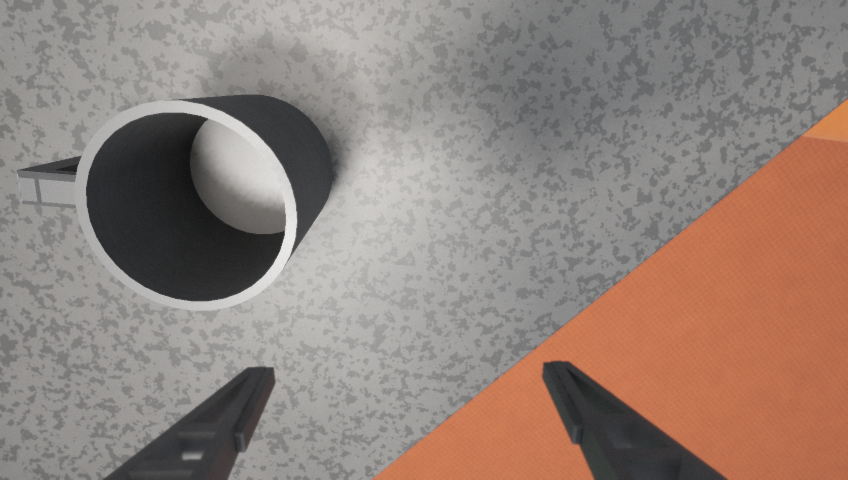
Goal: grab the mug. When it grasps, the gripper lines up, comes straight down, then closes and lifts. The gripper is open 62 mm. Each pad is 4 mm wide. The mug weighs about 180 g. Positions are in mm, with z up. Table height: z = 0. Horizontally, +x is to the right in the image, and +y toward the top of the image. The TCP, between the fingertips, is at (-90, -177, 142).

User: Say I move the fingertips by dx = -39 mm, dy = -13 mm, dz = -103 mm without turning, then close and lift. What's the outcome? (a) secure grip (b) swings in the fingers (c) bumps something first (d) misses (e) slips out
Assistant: c

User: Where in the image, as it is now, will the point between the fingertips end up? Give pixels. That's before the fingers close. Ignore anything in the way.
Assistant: (320, 267)

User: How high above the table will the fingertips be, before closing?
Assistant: 40 mm
